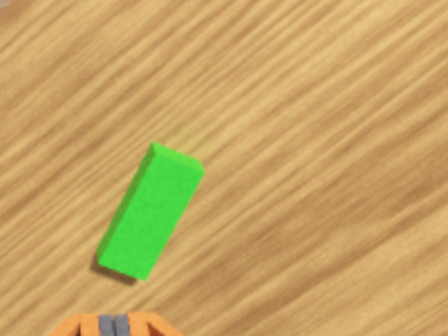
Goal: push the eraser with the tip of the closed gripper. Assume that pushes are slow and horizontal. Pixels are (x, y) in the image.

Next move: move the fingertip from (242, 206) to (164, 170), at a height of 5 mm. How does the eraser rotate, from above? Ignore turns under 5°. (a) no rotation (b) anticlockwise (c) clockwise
b
